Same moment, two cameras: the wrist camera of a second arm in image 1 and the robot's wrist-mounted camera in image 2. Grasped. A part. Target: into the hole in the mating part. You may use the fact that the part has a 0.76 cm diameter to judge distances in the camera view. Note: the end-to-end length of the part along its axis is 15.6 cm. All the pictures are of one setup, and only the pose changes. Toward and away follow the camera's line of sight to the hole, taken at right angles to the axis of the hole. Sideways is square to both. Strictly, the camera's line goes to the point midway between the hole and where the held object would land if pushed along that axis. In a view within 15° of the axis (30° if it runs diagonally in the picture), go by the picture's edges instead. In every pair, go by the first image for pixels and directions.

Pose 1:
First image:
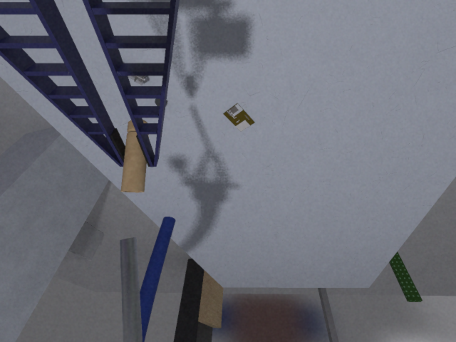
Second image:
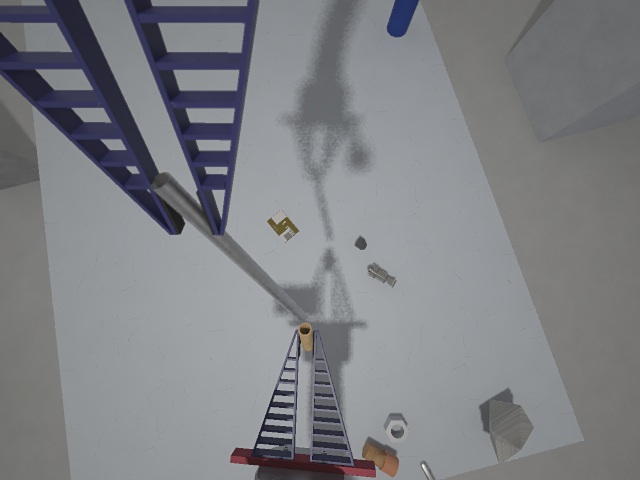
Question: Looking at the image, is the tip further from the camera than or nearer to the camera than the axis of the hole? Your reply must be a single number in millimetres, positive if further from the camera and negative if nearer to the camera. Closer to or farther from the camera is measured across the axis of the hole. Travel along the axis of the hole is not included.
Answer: 0.2
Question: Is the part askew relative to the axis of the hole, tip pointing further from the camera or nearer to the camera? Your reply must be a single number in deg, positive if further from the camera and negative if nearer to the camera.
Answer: 12
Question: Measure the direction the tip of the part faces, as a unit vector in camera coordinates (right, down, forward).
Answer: [-0.20, -0.92, 0.34]

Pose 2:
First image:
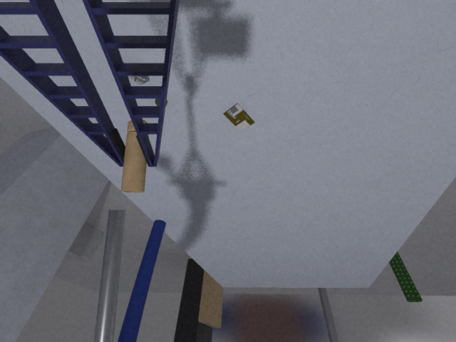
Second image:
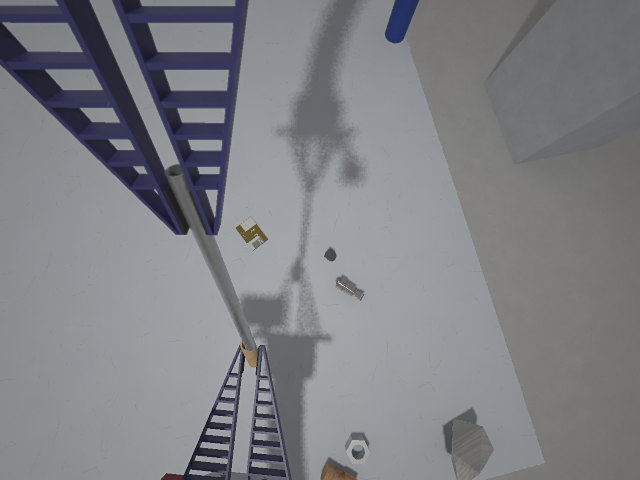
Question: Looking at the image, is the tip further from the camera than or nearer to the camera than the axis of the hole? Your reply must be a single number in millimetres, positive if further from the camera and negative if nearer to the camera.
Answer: -2.0
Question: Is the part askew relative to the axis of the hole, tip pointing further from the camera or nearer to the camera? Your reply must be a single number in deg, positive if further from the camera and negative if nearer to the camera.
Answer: 0
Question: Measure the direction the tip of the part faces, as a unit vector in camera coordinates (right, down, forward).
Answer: [0.00, -0.98, 0.21]

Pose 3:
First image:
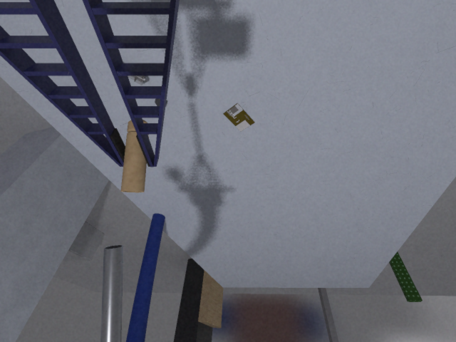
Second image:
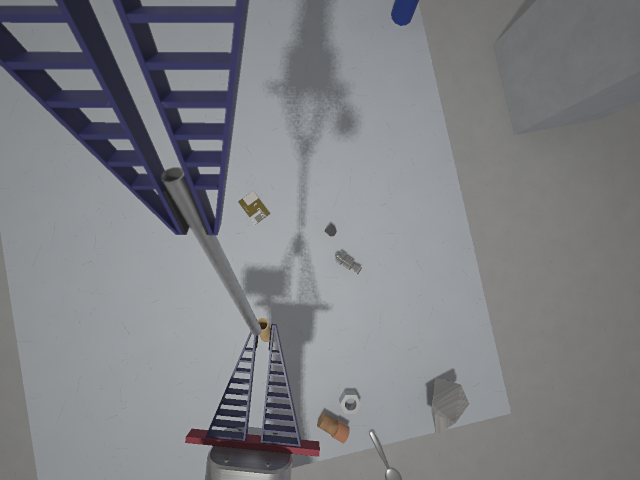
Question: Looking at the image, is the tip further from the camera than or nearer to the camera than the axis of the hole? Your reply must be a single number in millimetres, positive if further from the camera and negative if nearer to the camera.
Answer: -10.6
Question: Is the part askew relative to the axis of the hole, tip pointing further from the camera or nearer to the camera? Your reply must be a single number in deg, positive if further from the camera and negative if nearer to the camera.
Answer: -1
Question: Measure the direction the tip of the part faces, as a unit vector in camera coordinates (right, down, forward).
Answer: [-0.06, -0.98, 0.17]

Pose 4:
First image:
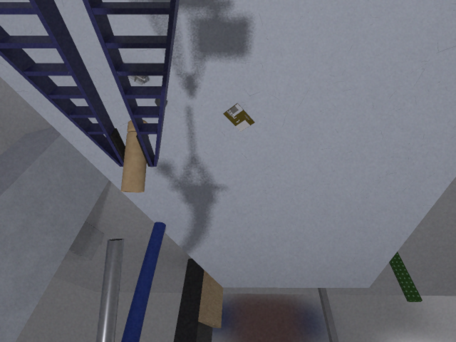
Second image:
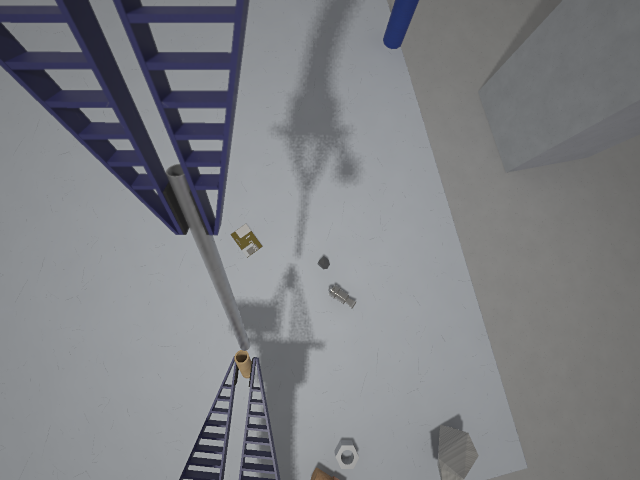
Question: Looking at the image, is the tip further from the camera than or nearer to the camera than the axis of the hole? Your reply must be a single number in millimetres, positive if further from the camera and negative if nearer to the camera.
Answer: 3.1
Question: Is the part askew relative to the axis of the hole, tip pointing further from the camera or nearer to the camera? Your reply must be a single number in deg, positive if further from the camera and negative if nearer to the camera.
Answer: 0
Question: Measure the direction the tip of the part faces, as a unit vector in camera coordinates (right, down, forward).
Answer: [0.00, -0.98, 0.21]

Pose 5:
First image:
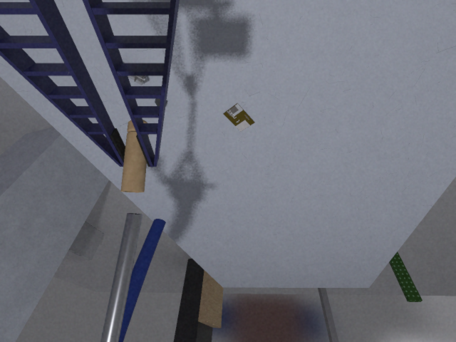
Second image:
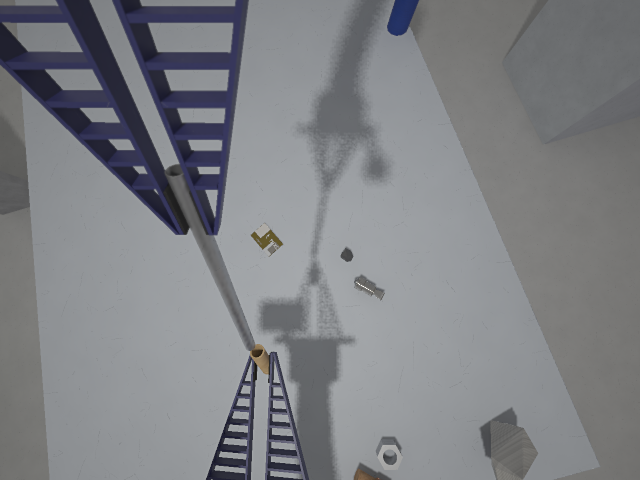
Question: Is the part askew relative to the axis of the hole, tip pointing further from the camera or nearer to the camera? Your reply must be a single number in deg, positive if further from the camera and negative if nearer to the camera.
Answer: -3
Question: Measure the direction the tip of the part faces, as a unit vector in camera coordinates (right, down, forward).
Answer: [0.11, -0.97, 0.21]

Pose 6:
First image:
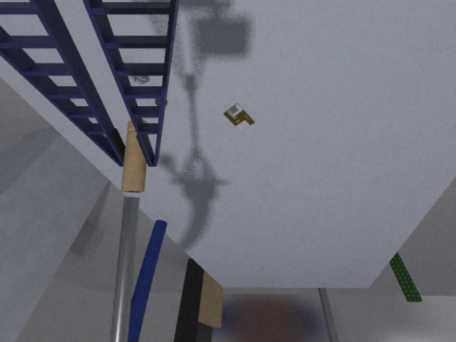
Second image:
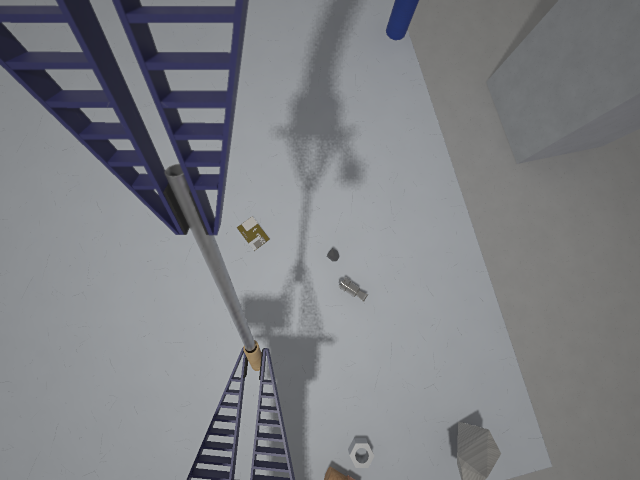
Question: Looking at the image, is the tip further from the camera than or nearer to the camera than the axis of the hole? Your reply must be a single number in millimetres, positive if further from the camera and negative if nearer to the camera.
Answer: 0.0
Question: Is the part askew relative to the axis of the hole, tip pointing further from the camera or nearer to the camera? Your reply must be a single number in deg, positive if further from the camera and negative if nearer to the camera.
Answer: 0
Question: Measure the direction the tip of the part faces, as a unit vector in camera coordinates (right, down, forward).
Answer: [0.00, -0.98, 0.21]
